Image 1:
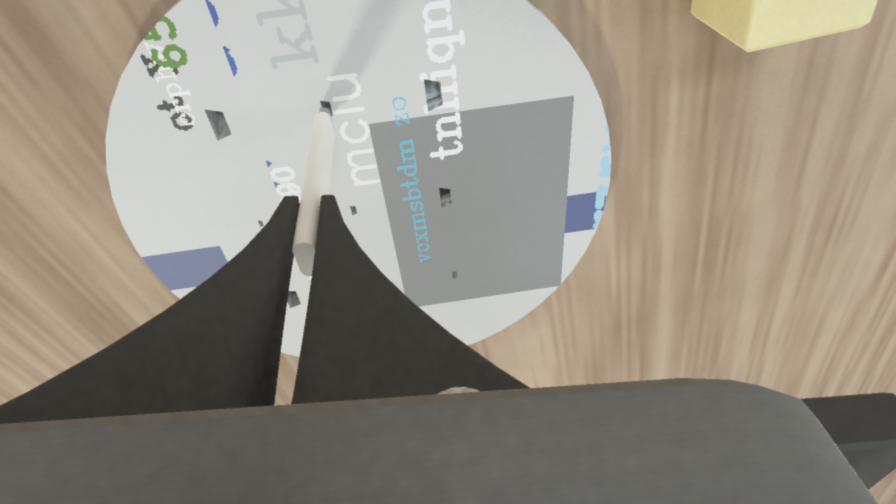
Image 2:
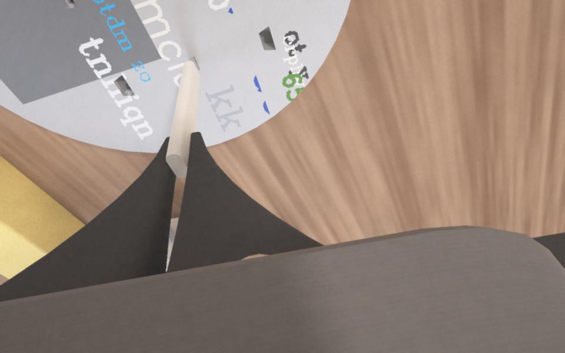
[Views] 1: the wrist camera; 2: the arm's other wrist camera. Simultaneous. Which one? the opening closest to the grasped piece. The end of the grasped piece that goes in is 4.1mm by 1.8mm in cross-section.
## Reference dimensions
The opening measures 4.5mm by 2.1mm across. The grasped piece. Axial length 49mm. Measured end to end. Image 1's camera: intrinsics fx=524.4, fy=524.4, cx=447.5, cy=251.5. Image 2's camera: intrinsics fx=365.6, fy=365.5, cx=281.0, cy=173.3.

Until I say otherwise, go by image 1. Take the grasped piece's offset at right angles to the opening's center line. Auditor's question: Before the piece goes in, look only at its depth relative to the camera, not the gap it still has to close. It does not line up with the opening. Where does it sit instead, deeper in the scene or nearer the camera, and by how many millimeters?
Deeper in the scene, 1 mm
